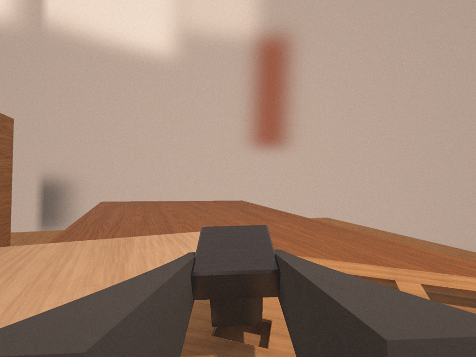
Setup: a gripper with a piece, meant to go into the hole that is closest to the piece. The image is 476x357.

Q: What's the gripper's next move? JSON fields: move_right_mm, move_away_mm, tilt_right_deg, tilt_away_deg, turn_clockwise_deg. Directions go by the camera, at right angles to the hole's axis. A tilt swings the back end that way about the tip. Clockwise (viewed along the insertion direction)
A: {"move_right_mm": 2.9, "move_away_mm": -1.7, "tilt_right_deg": -2, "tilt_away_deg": 1, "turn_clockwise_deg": 17}
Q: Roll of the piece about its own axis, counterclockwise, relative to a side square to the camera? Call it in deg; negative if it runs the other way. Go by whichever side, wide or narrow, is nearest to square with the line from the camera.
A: 0
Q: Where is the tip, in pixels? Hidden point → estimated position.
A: (236, 317)
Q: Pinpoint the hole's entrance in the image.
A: (242, 327)
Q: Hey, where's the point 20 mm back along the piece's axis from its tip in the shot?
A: (236, 290)
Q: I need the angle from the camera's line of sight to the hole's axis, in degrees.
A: 38
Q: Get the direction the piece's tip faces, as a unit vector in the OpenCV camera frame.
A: [0.02, 0.94, 0.34]
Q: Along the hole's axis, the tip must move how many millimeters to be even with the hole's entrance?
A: 6.2 mm
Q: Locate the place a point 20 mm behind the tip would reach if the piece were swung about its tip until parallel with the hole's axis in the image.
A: (234, 289)
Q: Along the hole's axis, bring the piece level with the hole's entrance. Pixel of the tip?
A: (237, 325)
